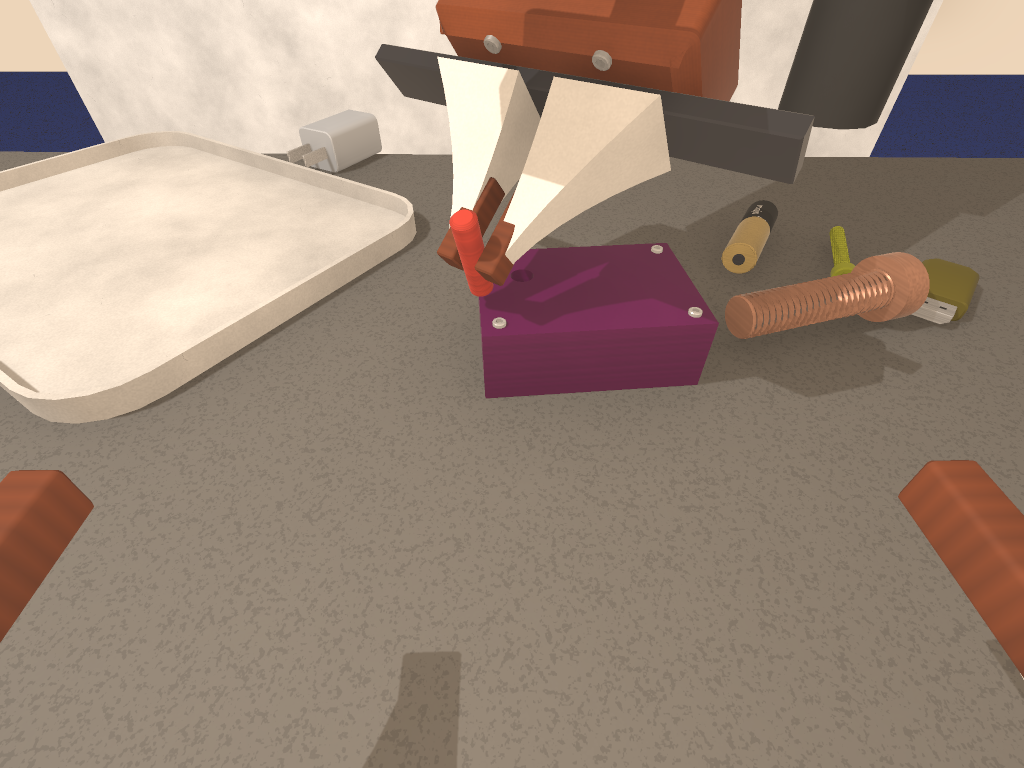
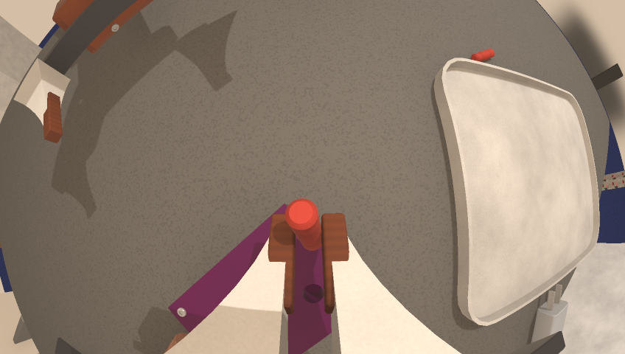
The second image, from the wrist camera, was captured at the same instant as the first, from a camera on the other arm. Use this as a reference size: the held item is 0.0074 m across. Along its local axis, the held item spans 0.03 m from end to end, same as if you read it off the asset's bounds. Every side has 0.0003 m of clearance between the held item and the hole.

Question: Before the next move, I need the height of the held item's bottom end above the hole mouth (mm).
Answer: 5.7 mm
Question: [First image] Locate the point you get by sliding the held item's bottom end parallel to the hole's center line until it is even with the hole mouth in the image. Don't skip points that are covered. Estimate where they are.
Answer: (482,304)
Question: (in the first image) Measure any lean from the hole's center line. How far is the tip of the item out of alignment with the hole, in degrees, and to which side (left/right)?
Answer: 7 degrees, right
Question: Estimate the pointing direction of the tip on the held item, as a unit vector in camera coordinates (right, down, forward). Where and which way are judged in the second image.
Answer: [0.09, 0.47, 0.88]
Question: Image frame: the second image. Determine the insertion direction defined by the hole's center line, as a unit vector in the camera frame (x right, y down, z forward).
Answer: [-0.02, 0.15, 0.99]
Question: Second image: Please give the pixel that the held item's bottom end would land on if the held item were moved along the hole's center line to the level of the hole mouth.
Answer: (312,238)
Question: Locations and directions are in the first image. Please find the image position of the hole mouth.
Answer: (522,275)
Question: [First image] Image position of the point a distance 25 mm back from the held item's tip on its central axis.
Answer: (466,230)
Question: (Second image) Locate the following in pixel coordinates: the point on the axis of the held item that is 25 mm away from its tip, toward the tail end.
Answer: (303,218)
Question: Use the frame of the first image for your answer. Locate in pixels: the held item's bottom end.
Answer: (482,289)
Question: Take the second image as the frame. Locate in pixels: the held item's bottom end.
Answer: (312,240)
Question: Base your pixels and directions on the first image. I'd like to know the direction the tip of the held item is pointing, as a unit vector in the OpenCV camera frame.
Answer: [0.12, 0.45, 0.88]
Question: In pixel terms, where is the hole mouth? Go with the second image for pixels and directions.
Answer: (313,293)
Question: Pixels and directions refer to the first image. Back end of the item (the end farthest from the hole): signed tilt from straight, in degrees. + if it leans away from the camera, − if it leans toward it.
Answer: -19°
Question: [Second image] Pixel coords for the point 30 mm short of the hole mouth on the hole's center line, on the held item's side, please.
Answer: (315,332)
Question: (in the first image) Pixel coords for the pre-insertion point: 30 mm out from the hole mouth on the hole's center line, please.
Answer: (523,188)
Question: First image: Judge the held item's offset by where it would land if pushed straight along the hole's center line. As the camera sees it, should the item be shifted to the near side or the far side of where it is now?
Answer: the far side
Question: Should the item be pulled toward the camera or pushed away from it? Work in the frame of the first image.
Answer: pushed
